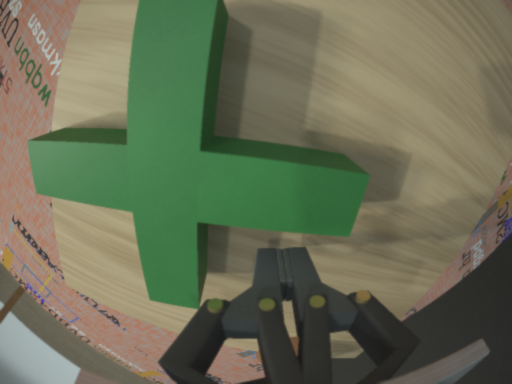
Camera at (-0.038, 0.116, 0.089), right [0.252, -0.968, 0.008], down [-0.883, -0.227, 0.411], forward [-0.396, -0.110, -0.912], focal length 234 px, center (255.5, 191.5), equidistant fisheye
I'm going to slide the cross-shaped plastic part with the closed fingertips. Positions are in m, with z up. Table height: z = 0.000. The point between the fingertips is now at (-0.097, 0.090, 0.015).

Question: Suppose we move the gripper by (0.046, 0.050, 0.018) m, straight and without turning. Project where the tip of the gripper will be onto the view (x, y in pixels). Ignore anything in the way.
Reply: (153, 125)

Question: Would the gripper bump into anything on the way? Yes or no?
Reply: Yes
